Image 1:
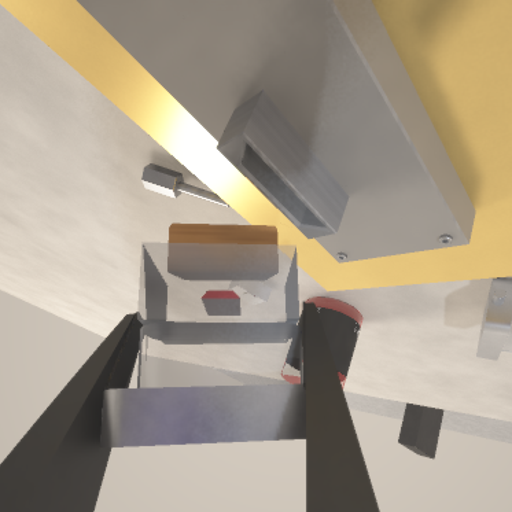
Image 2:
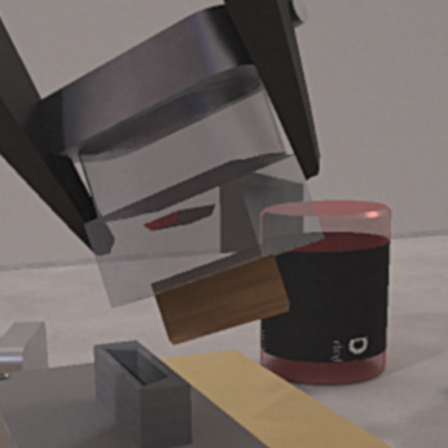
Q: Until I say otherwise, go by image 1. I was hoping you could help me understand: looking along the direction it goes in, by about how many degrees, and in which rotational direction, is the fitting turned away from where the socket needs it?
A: 41° counterclockwise
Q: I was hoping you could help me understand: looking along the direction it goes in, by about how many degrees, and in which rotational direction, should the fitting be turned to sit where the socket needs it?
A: 41° clockwise
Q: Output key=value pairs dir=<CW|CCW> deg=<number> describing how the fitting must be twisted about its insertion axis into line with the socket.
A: dir=CW deg=41
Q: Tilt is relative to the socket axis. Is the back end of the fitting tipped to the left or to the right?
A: right
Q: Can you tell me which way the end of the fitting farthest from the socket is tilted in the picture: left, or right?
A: Right
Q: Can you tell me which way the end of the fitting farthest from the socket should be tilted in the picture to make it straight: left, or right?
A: Left
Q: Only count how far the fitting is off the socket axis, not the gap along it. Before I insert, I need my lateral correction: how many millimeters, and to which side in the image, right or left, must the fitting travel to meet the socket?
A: 11.3 mm, right
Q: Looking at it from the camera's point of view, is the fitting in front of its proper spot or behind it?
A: behind
